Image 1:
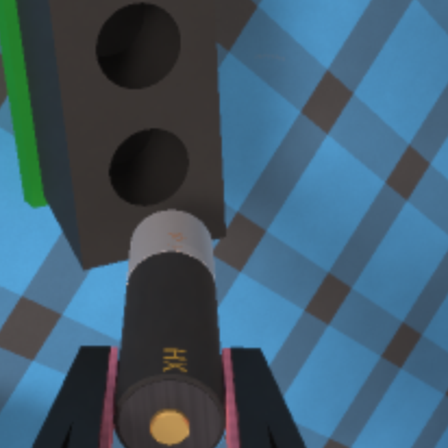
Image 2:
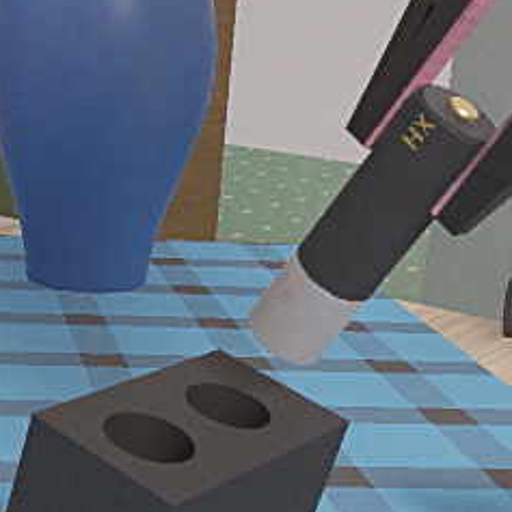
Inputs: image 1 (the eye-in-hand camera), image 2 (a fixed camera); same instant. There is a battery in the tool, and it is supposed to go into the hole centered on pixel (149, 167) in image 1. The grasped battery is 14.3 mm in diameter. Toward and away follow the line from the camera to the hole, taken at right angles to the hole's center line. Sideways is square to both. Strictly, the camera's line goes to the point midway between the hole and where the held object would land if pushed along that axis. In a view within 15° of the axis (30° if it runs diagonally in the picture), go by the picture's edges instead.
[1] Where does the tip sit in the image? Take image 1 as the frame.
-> (171, 246)
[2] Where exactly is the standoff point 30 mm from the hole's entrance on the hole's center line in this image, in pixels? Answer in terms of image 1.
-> (210, 242)
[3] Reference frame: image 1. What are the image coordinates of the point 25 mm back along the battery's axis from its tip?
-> (170, 320)
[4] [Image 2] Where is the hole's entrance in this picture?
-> (228, 405)
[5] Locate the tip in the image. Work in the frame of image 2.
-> (282, 336)
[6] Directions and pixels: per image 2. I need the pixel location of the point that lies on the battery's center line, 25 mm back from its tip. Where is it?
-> (365, 232)
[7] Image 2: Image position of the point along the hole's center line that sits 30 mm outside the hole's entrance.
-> (281, 246)
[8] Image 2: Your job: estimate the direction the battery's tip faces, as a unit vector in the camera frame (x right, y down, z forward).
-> [-0.41, 0.68, 0.61]
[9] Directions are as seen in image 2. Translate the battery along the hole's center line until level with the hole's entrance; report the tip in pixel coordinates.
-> (262, 394)
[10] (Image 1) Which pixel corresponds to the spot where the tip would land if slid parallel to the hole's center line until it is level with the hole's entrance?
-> (150, 218)
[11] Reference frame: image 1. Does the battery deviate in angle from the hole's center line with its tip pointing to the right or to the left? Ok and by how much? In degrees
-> right, 15 deg
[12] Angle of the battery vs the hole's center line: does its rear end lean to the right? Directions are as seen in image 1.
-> no
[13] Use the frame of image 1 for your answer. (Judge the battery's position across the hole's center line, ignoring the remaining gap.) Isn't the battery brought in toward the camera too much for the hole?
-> No
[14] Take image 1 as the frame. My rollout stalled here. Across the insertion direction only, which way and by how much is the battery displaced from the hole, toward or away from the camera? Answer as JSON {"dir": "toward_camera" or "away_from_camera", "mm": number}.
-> {"dir": "away_from_camera", "mm": 9}
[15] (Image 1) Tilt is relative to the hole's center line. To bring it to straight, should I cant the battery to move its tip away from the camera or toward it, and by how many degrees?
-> Tip toward the camera, 13°
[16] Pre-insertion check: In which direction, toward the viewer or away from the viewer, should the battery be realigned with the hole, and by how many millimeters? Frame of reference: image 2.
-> Toward the viewer, 9 mm
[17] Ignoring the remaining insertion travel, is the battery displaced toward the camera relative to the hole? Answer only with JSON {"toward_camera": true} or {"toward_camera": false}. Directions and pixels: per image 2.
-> {"toward_camera": false}
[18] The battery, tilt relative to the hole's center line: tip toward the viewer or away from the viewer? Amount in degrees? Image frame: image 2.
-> away, 12 deg
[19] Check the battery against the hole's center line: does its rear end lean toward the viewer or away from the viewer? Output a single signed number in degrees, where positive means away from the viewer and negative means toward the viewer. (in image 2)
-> -12
